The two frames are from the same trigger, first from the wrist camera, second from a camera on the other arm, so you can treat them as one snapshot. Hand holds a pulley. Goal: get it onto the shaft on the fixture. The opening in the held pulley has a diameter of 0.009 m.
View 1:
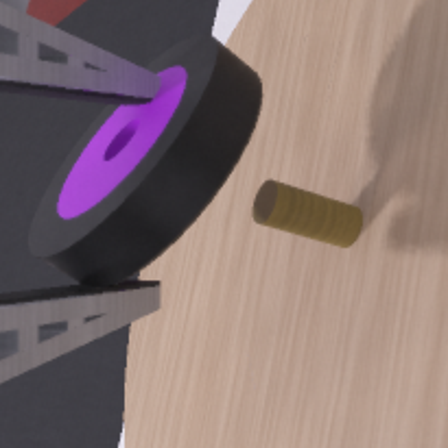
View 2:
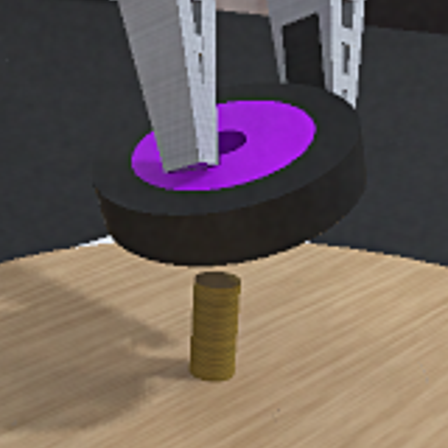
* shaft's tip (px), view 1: (264, 201)
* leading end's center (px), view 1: (171, 175)
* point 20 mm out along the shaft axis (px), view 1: (161, 170)
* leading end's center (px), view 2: (231, 194)
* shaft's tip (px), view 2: (217, 279)
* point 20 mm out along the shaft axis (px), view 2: (223, 176)
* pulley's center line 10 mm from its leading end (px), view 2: (221, 145)
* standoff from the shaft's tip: 17 mm
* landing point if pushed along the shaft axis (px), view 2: (225, 283)
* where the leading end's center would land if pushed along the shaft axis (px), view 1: (259, 201)
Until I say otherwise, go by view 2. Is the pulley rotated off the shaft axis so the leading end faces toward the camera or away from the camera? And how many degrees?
13° away
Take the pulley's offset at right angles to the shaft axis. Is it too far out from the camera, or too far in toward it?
Too far in toward the camera, 1 mm.
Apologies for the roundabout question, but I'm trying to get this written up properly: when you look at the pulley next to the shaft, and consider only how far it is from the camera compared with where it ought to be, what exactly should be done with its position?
Move it farther from the camera
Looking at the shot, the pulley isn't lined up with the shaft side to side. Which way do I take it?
Left
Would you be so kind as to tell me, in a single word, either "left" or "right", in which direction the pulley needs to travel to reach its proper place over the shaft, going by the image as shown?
left
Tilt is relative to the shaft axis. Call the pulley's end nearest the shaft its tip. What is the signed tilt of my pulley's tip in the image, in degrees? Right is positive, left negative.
13°
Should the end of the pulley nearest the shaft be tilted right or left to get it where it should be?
left
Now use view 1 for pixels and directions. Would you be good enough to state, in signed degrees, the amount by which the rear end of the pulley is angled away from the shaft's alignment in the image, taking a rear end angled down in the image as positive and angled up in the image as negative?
-19°
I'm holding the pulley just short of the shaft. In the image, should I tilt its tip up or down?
Up
